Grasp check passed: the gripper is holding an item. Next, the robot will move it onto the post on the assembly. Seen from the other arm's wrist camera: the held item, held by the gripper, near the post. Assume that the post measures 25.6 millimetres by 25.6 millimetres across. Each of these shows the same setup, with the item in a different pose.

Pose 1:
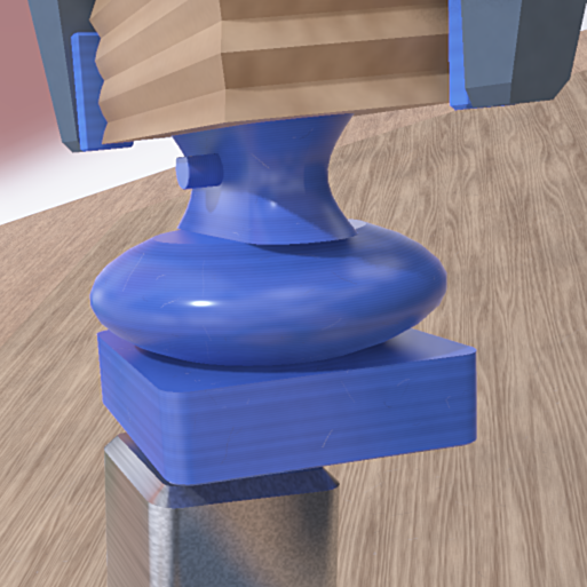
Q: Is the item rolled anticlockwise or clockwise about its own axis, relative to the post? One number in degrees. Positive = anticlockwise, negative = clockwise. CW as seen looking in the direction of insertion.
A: -3
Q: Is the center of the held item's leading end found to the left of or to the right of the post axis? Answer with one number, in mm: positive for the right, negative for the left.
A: 7
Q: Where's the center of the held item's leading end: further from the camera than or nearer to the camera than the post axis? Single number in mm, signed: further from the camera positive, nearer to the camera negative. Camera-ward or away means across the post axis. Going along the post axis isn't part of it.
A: 0
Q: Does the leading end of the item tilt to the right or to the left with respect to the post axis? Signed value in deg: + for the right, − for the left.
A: 3
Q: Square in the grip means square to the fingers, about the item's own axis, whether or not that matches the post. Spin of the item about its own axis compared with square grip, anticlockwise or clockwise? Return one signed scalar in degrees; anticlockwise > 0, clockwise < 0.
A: -25
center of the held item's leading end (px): (265, 418)

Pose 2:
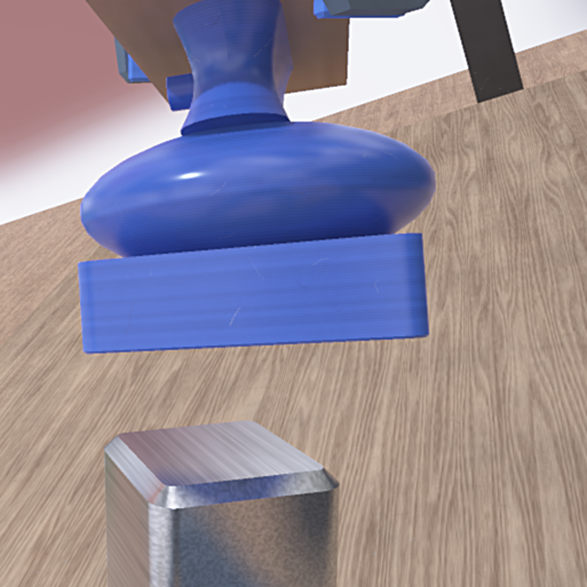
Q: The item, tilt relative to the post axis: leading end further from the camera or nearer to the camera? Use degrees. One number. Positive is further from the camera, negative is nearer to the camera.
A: -11
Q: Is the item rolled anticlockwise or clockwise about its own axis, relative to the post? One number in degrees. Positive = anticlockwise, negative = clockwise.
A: -31
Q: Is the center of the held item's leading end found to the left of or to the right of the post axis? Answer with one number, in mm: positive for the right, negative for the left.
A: 6
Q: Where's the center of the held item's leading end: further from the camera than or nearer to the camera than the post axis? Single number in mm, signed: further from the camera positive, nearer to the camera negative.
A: -2
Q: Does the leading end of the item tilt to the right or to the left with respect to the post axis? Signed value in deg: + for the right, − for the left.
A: 4
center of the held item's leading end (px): (258, 341)

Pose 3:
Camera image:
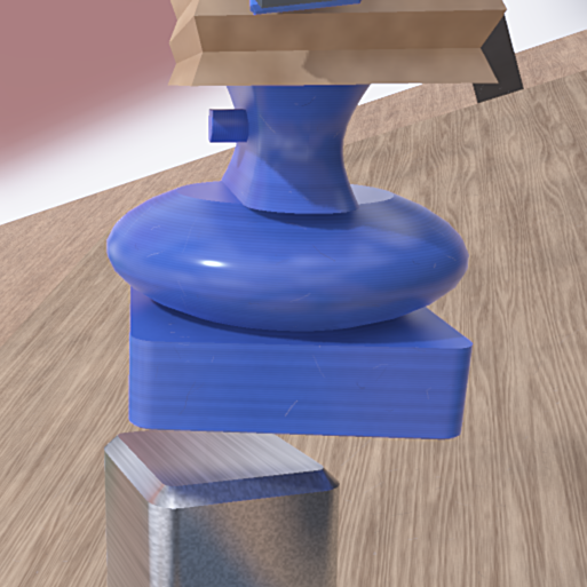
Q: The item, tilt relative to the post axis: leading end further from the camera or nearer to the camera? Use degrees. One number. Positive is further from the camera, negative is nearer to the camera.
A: 5
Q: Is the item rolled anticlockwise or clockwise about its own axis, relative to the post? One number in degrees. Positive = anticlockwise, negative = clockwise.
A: -18
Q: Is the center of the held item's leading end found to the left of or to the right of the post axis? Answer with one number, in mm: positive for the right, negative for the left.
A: 7
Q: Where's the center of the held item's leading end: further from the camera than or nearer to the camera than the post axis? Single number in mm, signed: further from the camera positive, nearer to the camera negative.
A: 2
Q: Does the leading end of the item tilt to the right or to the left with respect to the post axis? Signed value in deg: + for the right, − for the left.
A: -3
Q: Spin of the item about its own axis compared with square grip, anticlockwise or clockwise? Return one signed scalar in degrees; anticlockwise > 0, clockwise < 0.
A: 8
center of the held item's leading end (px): (268, 379)

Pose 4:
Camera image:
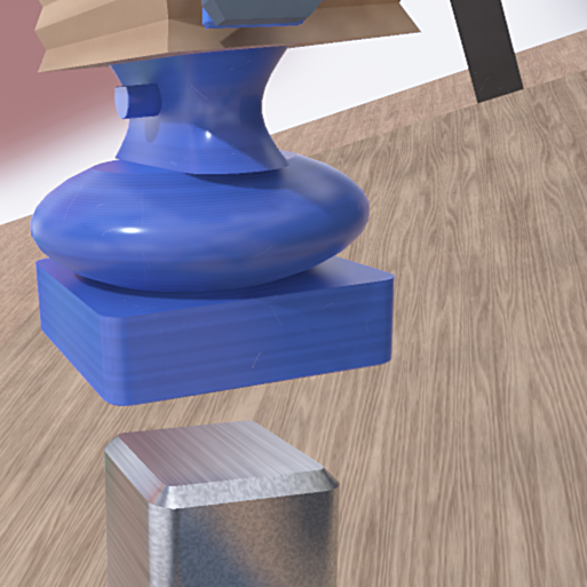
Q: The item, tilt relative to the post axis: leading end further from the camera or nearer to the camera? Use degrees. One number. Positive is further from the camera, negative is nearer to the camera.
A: 5
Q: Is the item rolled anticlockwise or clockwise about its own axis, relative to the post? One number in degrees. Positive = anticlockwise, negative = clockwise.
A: 1
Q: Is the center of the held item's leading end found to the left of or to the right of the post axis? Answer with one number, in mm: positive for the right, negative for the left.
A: -2
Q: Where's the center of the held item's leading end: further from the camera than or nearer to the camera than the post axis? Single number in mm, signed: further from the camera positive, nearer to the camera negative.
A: 5
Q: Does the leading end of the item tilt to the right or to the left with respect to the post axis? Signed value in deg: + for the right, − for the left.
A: 1
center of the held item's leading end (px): (197, 342)

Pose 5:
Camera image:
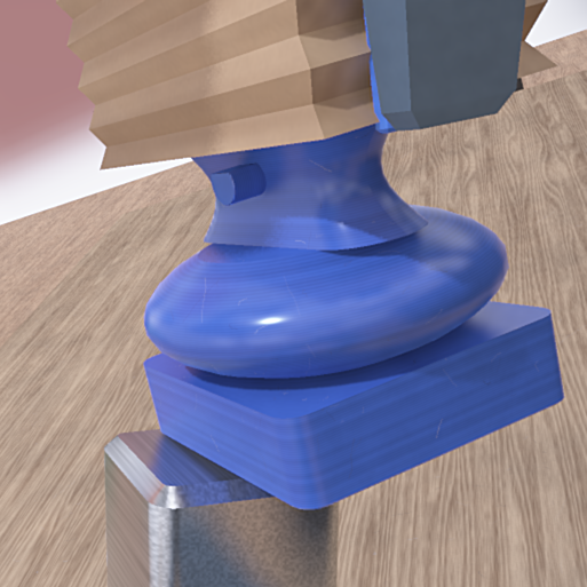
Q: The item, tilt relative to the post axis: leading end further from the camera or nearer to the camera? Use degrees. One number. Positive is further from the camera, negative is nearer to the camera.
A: 5
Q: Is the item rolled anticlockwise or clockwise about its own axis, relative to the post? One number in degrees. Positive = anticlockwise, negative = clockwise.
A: 6
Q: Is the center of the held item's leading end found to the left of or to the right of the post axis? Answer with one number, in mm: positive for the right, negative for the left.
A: 16
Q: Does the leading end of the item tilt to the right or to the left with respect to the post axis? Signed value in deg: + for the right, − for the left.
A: 13
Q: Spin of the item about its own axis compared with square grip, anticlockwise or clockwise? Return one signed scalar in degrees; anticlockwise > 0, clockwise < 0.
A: 7
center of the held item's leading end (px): (340, 415)
